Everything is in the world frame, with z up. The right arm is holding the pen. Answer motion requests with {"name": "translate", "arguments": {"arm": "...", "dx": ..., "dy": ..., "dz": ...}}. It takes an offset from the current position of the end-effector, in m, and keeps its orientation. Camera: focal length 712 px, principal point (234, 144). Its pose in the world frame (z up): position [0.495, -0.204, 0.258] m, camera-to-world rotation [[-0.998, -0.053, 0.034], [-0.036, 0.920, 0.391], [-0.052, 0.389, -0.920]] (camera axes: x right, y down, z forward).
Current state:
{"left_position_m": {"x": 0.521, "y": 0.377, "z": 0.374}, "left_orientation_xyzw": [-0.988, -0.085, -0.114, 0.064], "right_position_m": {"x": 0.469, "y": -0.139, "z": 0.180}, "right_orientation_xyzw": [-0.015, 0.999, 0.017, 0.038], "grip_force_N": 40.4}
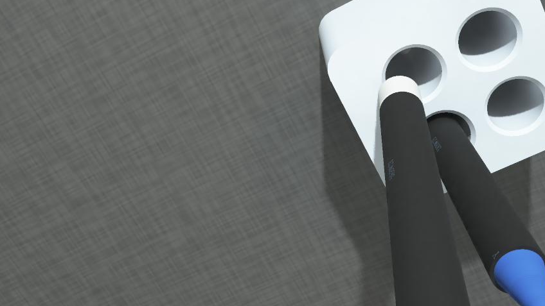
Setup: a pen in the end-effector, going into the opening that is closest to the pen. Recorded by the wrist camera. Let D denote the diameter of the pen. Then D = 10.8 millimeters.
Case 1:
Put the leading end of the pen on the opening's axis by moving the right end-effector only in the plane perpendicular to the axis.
{"name": "translate", "arguments": {"arm": "right", "dx": -0.004, "dy": -0.005, "dz": 0.000}}

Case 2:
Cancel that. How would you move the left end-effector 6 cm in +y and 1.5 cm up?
{"name": "translate", "arguments": {"arm": "left", "dx": 0.000, "dy": 0.060, "dz": 0.015}}
